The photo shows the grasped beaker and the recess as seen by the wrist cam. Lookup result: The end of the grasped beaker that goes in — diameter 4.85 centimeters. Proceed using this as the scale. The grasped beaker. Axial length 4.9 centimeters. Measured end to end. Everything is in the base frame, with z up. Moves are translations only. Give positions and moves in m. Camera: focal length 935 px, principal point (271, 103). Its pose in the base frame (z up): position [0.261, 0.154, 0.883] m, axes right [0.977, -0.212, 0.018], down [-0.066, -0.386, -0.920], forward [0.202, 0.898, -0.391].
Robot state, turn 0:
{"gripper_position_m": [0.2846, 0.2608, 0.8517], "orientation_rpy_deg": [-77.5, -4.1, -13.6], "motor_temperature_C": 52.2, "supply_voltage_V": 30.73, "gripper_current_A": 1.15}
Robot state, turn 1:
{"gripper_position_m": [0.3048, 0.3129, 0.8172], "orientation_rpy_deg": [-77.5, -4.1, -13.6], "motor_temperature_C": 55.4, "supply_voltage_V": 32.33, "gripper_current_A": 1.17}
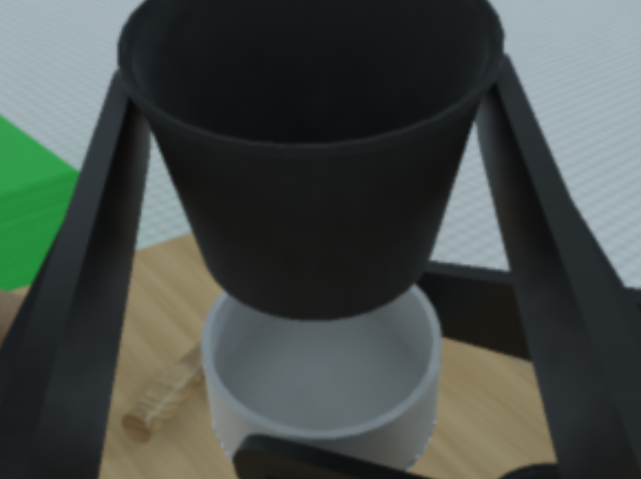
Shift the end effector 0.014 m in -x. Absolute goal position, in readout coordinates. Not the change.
[0.2908, 0.3129, 0.8172]
